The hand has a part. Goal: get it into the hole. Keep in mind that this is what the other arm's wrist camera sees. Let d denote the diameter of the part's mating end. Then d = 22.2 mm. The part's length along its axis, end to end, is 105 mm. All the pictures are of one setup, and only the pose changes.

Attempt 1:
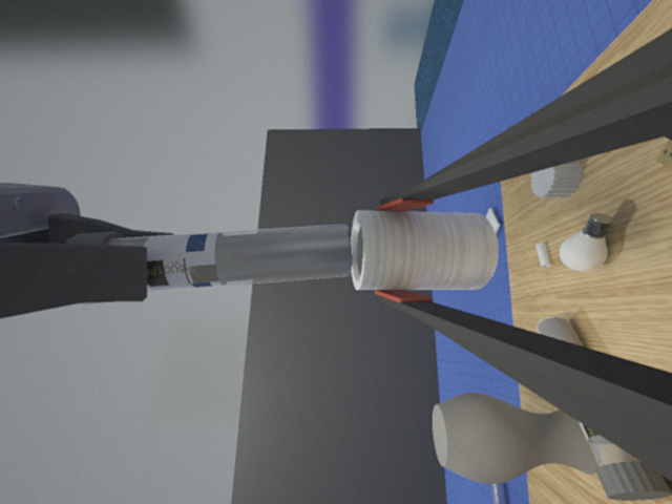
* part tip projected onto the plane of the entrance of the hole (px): [357, 250]

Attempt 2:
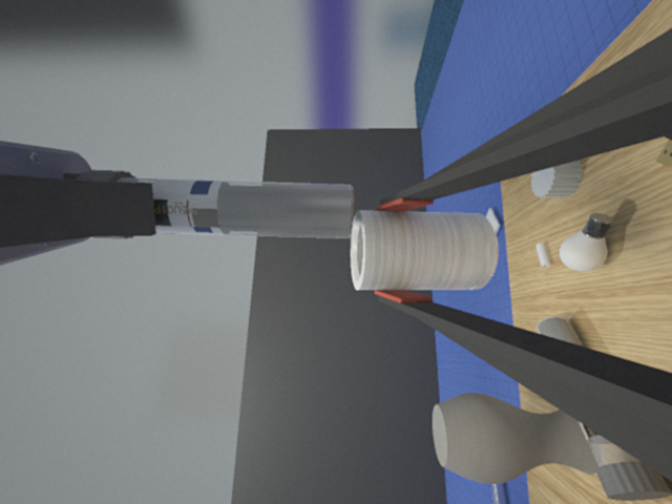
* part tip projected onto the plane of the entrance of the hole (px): [358, 212]

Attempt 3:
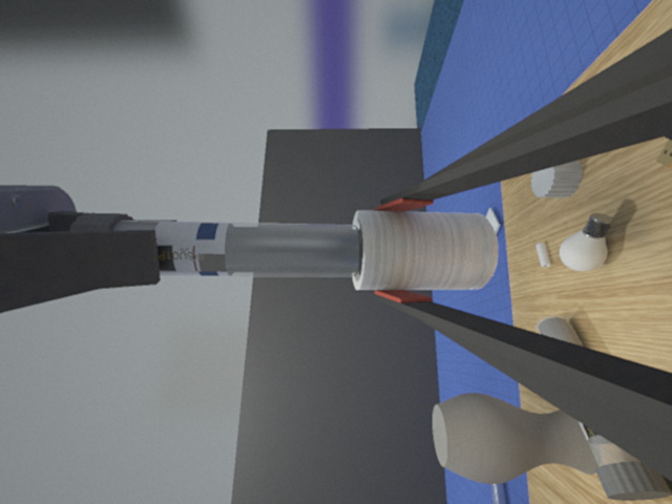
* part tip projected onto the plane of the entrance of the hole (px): [357, 250]

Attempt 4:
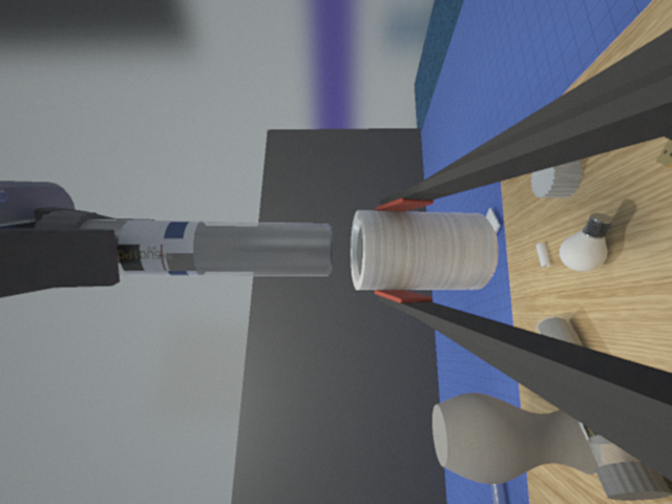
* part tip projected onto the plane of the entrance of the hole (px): [357, 250]
